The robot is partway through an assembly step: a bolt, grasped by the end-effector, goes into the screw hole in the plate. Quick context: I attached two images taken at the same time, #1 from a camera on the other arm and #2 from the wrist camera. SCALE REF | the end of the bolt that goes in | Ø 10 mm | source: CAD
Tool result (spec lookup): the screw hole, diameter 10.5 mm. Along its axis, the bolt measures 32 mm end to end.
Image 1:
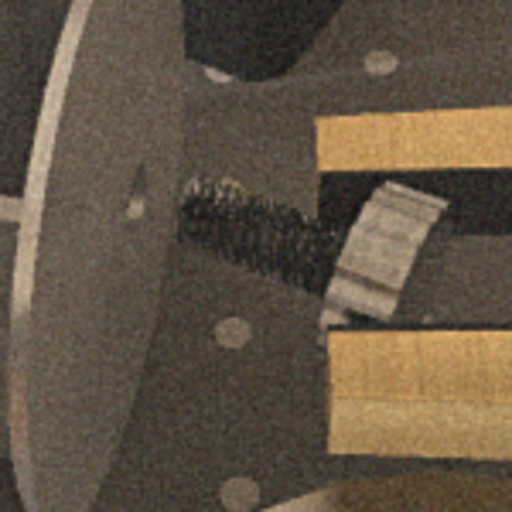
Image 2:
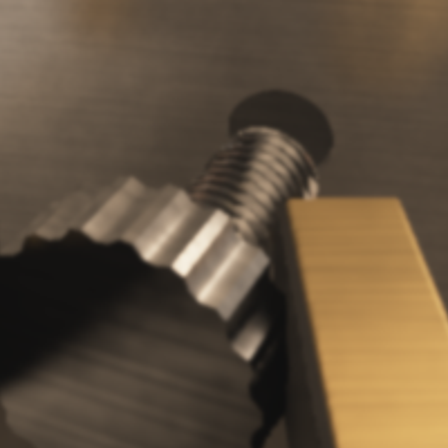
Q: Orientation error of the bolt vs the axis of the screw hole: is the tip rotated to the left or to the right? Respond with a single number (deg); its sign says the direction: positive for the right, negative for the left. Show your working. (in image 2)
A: Tip at (270, 173)
30 mm back along its center line: (122, 360)
If it were straight, that would be at (224, 385)
The difference has a component of 106.2 px to the left
At about 13.62 px/mm, that's 106.2 / 13.62 = 7.8 mm
Its tail end leans asin(7.8 / 30) = 15° that way, so its tip points to the right
So: 15
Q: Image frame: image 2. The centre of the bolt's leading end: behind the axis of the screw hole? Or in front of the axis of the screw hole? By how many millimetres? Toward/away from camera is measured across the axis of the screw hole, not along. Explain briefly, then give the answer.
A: Image 2: tip at (270, 173), screw hole at (279, 138)
Image 1: tip at (187, 207), screw hole at (137, 200)
Let g be the gap along the axis, d the offset away from image 2's camera, and s the offset to the right in image 2
s ≈ -0.1 mm
In image 2 it looks 3.3 mm out along the axis: 0.5 g + 0.87 d = 3.3
In image 1 it looks 6.7 mm out along the axis: 0.98 g + 0.14 d + 0.14 s = 6.7
Solving: g = 6.9 mm, d = -0.2 mm
So: 0.2 mm in front
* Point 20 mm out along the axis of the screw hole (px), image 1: (287, 222)
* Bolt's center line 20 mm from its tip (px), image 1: (328, 260)
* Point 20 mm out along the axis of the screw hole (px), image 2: (253, 256)
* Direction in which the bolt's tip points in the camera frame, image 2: [0.46, -0.30, 0.84]
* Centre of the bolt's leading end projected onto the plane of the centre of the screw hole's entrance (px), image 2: (278, 136)
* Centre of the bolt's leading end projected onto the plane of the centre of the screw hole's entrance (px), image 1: (136, 200)
